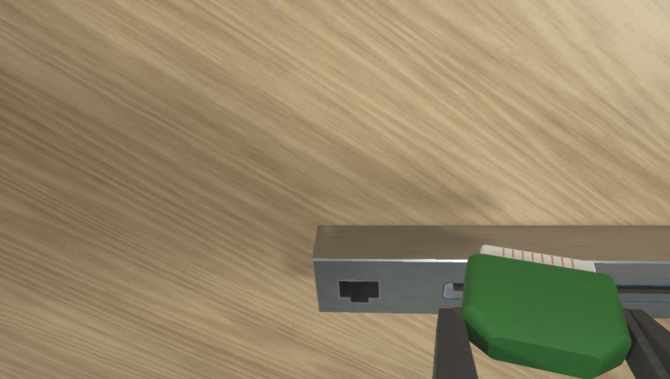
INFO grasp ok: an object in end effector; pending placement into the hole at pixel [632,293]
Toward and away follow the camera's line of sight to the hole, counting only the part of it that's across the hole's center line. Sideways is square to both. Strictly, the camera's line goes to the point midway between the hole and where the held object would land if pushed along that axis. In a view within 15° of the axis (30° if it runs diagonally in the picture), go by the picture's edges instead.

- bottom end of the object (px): [534, 261]
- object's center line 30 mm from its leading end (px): [541, 350]
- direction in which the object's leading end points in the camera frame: [0.28, -0.52, 0.81]
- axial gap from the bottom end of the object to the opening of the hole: 7.4 mm
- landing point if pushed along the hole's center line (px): [527, 242]
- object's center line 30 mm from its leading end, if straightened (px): [569, 359]
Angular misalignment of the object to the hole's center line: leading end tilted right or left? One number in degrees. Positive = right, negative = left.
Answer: 8
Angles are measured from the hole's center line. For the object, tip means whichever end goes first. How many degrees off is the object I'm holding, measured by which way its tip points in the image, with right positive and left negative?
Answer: 8°
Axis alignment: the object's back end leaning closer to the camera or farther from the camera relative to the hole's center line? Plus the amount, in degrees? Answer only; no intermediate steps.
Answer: closer, 9°
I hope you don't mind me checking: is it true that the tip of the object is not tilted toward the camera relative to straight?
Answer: Yes
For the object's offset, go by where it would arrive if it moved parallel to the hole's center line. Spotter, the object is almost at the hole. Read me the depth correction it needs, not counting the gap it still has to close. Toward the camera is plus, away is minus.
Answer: -33.1 mm
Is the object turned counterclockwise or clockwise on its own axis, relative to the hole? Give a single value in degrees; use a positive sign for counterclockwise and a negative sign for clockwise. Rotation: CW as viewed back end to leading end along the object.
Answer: -2
